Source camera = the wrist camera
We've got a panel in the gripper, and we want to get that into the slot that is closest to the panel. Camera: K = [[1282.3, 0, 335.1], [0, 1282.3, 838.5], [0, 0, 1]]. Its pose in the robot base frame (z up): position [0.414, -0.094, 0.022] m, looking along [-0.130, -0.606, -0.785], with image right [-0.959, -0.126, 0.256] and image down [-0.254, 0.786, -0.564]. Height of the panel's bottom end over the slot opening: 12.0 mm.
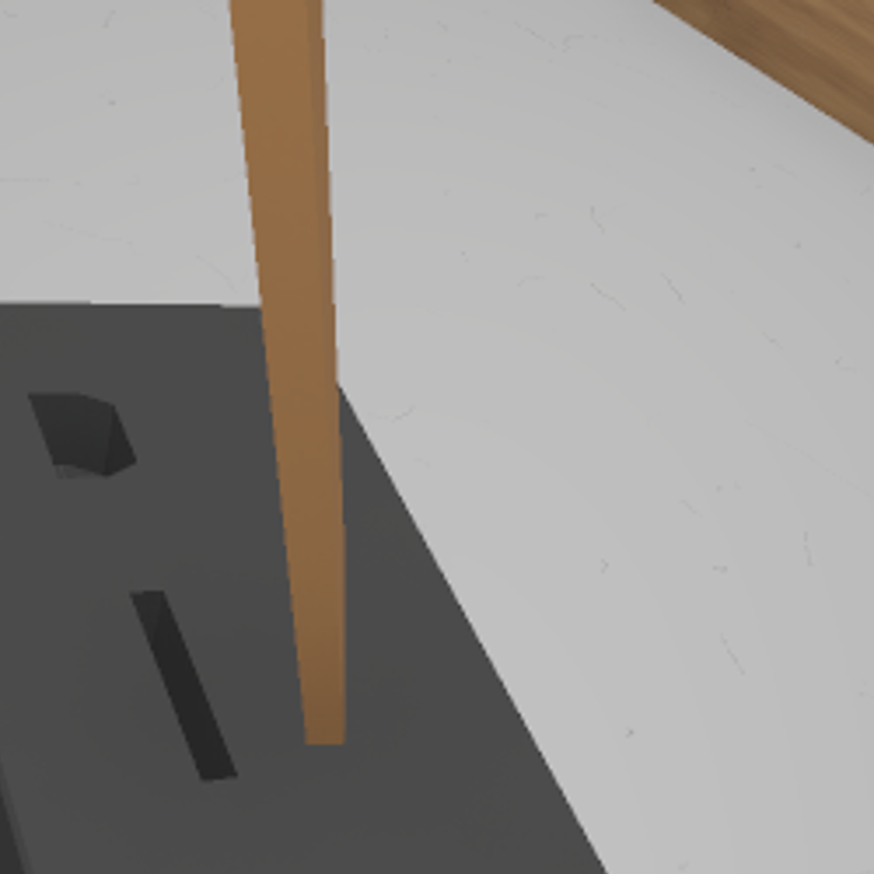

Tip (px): [326, 632]
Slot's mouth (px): [181, 681]
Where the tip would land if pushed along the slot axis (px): [302, 697]
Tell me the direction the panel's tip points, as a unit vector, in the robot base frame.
[-0.25, -0.22, -0.94]
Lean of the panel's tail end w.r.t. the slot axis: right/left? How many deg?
Left, 14.2°
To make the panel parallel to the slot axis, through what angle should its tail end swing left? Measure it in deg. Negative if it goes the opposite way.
-14.2
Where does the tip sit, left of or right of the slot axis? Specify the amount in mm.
Right, 15.3 mm
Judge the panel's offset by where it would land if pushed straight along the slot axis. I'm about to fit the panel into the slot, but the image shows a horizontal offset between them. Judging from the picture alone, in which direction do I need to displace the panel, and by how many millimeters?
Left, 15.3 mm.
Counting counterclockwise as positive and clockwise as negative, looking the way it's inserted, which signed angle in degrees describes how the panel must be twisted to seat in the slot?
20.1°
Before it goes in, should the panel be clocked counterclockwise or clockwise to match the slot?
counterclockwise
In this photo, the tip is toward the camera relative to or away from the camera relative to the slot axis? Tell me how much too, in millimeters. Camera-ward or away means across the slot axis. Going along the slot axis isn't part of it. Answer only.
Away, 3.6 mm
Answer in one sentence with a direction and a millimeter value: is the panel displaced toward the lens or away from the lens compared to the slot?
It is displaced 3.6 mm away from the lens.
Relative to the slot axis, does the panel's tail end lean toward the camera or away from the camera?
Toward
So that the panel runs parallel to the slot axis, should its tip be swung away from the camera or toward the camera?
Toward
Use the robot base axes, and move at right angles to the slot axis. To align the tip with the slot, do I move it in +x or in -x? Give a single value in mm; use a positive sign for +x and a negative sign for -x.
15.4
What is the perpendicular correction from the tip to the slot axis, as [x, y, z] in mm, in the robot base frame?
[15.4, 2.9, 0.0]
